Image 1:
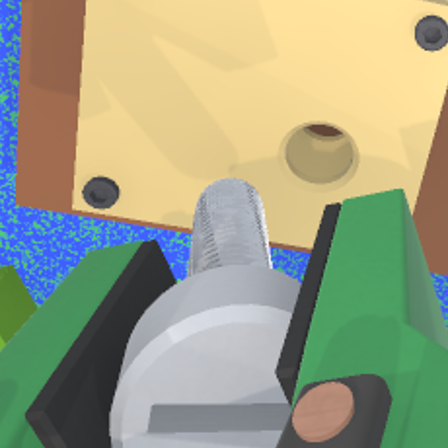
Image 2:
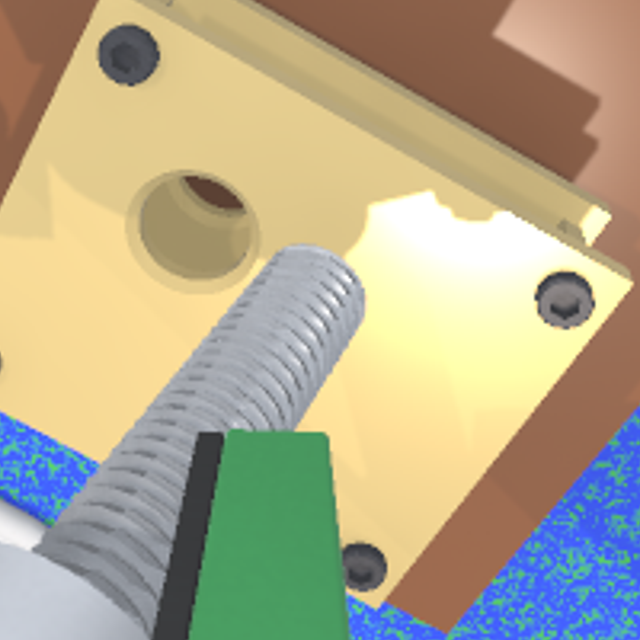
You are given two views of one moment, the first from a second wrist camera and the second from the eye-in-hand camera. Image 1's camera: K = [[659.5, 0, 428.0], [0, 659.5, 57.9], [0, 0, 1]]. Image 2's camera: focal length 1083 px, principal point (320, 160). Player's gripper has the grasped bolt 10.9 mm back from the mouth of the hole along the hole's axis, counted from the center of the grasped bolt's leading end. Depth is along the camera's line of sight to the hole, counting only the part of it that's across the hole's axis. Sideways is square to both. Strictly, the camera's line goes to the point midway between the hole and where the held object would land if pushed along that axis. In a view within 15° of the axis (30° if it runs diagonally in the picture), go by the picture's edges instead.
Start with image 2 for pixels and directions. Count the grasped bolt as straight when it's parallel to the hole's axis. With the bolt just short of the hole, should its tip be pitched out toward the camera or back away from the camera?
Back away from the camera
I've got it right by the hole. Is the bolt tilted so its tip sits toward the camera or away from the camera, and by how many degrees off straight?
Tip toward the camera, 12.8°
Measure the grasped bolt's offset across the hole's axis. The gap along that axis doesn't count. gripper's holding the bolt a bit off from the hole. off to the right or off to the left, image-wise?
to the right
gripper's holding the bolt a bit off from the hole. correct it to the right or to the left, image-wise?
to the left
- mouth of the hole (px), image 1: (318, 157)
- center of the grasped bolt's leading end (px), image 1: (229, 208)
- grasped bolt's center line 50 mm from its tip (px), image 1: (232, 371)
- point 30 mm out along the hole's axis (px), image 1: (299, 253)
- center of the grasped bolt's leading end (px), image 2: (316, 289)
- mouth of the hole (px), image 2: (192, 233)
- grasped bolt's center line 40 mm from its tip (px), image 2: (107, 580)
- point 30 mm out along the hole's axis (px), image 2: (117, 376)
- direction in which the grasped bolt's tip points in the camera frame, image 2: [0.39, -0.45, 0.80]
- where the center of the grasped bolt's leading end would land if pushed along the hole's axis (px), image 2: (328, 243)
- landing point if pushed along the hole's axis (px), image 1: (241, 177)
